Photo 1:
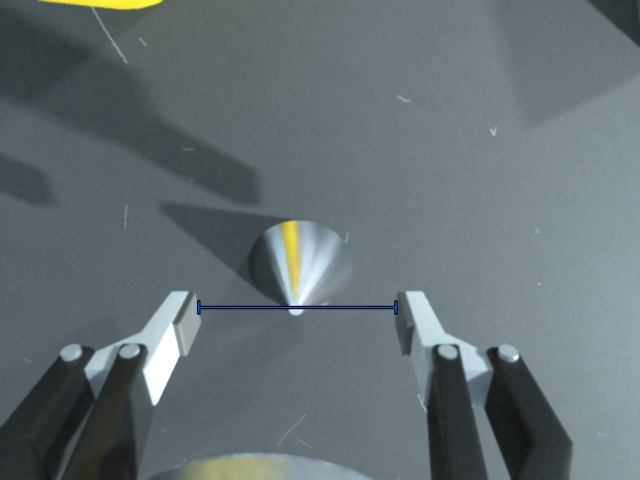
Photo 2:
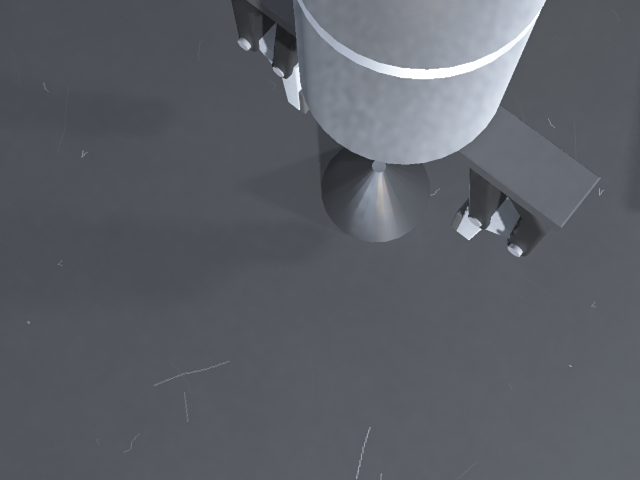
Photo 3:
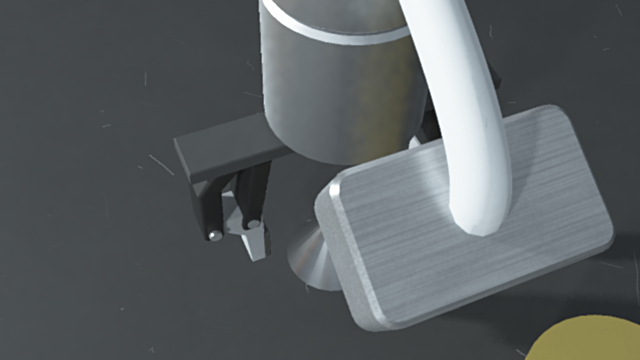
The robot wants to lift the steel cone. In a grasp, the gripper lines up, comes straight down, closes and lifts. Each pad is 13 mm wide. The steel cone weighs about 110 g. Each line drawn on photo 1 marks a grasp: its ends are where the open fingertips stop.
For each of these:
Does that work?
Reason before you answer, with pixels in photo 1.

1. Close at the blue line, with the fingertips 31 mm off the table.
Open fingertips: (198, 307) and (395, 307)
Way in: clear.
Between the pads: nothing. They close 4 mm short of it.
Answer: No.
